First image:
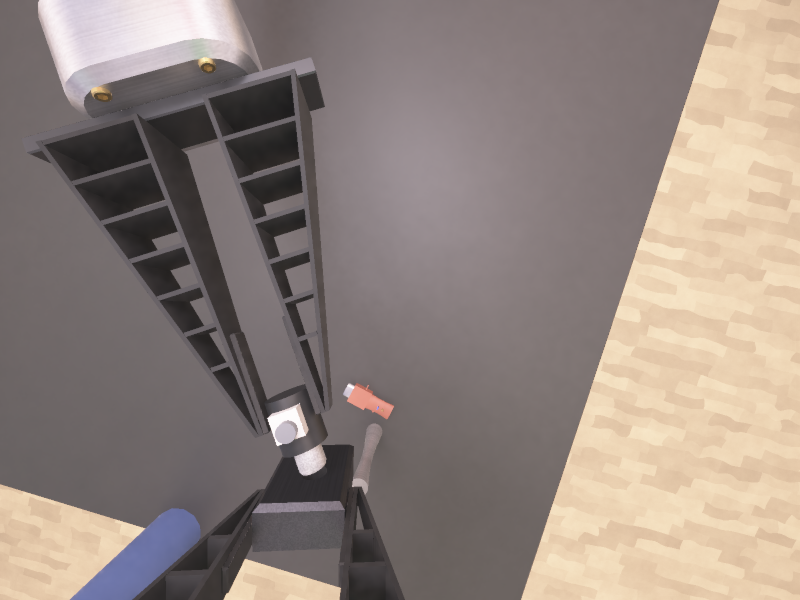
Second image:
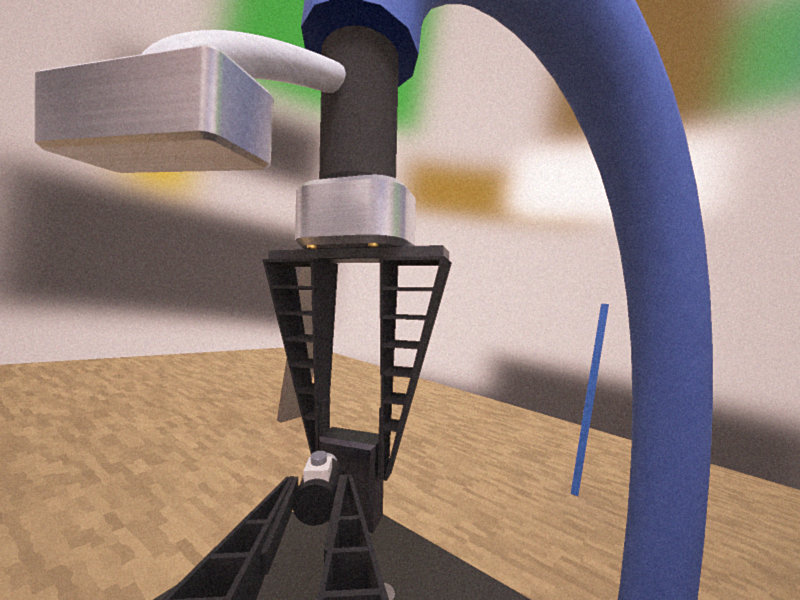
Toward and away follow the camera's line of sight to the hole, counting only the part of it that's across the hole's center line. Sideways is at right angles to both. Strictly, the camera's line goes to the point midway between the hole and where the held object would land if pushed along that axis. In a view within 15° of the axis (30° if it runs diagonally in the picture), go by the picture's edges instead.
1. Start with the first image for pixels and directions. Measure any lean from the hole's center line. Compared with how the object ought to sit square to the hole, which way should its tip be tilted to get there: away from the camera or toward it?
Away from the camera
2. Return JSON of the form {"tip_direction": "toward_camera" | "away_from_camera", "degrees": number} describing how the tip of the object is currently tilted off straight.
{"tip_direction": "toward_camera", "degrees": 9}
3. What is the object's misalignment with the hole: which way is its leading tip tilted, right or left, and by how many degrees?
Right, 19 degrees
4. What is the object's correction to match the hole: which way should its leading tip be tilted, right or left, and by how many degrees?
Left, 19 degrees
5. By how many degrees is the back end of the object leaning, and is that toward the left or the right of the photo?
19°, toward the left.
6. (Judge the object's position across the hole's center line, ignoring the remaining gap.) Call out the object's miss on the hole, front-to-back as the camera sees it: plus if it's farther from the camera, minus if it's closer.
-14.8 mm
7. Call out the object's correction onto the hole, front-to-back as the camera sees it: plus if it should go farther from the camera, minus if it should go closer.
+14.8 mm
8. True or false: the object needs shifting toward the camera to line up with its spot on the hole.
False
